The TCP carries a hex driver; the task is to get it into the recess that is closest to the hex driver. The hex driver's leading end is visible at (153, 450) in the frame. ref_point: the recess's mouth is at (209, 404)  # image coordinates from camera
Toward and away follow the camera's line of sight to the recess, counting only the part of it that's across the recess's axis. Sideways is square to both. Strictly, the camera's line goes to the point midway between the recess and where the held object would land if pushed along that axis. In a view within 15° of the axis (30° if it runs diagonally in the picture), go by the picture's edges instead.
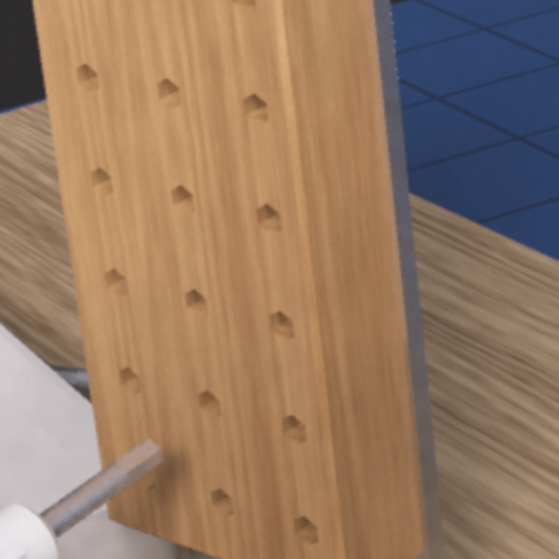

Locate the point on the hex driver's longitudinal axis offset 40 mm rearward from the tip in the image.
(9, 554)

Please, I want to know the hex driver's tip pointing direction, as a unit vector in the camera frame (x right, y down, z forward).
[0.71, -0.38, 0.60]

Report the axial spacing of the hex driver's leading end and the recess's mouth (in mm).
14 mm

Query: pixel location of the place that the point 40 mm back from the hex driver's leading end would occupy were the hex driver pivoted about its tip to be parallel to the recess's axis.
(6, 542)

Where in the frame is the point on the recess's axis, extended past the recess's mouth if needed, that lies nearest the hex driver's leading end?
(160, 435)

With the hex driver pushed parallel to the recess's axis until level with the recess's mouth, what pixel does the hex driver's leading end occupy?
(202, 420)

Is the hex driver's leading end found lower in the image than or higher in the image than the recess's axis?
lower

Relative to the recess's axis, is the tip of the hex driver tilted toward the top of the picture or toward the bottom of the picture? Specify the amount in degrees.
up, 3°

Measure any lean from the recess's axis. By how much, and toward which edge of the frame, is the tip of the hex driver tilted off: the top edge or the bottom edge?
3° toward the top edge

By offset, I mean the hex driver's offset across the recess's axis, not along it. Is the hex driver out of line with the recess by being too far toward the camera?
No
